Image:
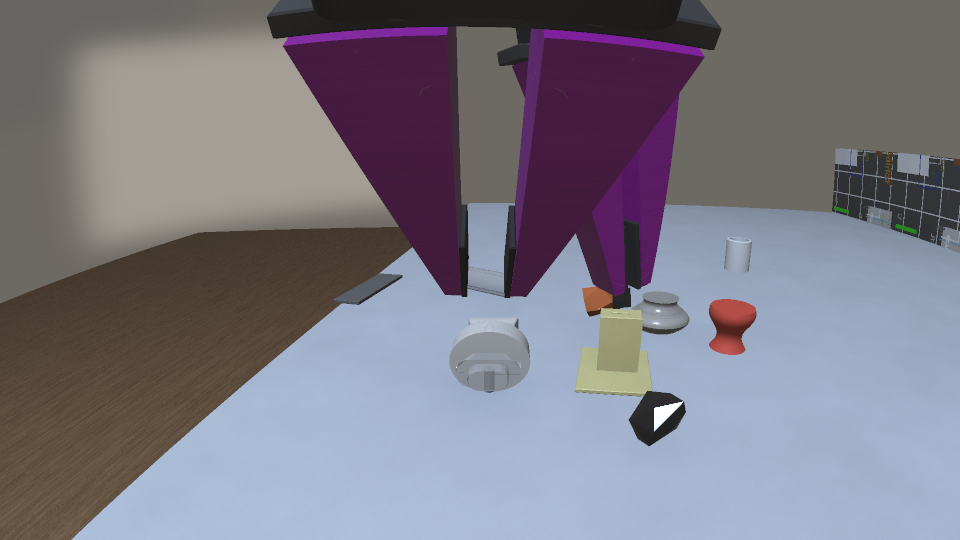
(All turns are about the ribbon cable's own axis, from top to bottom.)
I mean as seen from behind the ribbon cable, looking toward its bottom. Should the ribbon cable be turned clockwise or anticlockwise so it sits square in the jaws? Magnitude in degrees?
anticlockwise, 27.1°
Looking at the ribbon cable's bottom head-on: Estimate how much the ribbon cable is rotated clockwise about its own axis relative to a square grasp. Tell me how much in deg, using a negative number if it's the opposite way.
-27.1
